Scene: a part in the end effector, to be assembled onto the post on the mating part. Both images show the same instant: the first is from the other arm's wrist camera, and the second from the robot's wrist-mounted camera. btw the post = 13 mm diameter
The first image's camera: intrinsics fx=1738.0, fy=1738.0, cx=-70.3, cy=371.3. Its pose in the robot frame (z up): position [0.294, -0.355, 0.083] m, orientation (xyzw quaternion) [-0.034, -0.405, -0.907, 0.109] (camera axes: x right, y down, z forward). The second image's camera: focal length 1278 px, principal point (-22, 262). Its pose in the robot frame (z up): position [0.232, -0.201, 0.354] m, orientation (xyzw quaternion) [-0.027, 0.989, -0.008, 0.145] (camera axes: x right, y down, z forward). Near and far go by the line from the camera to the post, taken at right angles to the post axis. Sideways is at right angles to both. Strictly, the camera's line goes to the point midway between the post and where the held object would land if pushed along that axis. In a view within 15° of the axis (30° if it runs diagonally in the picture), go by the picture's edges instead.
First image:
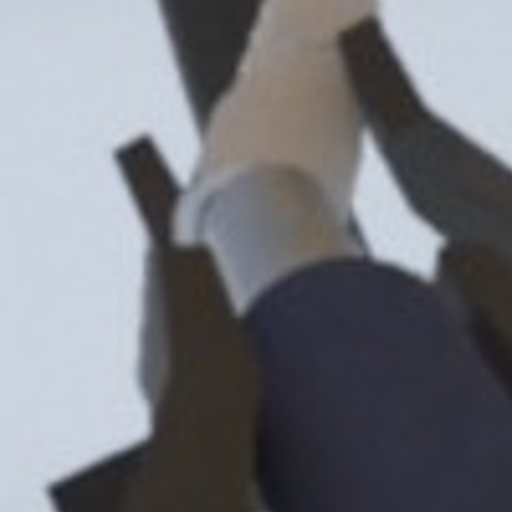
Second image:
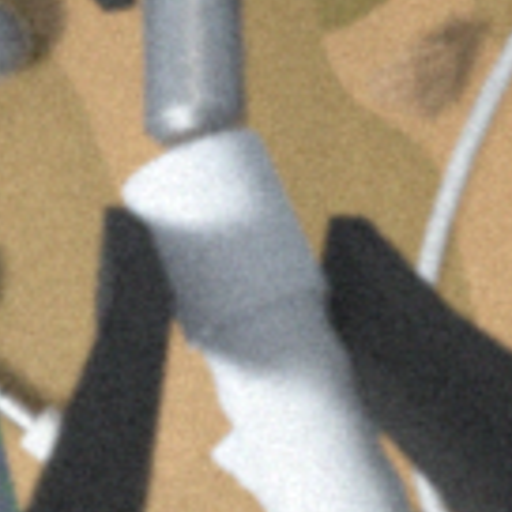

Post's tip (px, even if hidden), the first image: (265, 216)
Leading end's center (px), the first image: (257, 235)
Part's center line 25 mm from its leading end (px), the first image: (291, 121)
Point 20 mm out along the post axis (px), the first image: (231, 150)
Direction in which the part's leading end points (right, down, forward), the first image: [-0.30, 0.59, -0.75]
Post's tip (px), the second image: (196, 141)
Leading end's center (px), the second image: (190, 164)
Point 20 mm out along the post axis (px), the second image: (200, 296)
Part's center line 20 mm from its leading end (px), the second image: (256, 316)
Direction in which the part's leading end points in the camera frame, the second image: [-0.34, -0.91, 0.25]
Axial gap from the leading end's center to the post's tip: 4.5 mm
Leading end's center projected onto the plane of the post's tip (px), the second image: (189, 129)
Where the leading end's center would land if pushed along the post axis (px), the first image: (265, 251)
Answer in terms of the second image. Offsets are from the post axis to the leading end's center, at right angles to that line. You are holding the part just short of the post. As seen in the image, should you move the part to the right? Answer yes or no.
Yes
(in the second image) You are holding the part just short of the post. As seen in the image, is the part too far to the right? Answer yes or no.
No
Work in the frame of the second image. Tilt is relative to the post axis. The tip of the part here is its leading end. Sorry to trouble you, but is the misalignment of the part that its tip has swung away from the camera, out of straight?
No
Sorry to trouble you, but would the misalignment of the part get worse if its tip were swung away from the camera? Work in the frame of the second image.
No
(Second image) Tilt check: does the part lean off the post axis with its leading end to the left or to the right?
Left
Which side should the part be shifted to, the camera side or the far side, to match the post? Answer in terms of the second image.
The far side, 3.8 mm.
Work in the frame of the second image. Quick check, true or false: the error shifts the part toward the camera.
True
